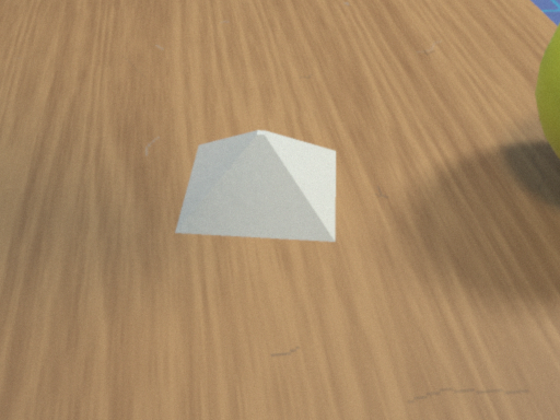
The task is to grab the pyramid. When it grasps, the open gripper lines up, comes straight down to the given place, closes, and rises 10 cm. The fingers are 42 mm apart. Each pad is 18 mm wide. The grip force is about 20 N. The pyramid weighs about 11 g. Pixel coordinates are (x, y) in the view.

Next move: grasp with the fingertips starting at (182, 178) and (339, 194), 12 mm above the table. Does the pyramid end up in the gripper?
No.
